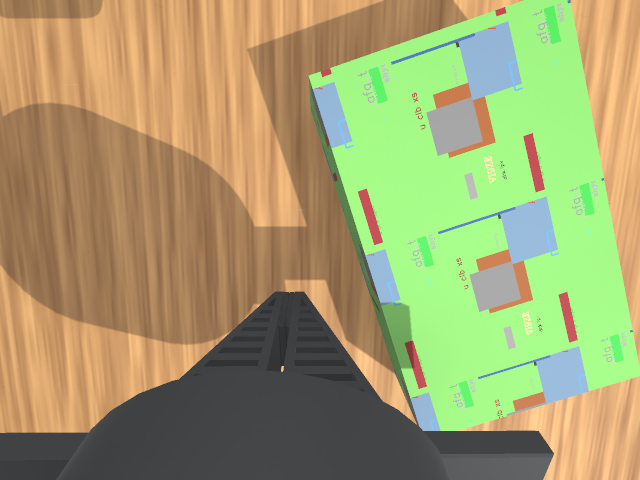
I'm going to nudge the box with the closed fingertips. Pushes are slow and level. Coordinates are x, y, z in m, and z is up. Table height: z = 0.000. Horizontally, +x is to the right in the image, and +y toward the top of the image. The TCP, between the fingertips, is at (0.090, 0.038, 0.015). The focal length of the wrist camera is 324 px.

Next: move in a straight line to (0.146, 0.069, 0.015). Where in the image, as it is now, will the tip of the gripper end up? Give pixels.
(434, 233)

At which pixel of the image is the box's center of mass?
(459, 229)

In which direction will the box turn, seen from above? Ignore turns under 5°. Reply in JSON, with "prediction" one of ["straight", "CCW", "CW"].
{"prediction": "straight"}
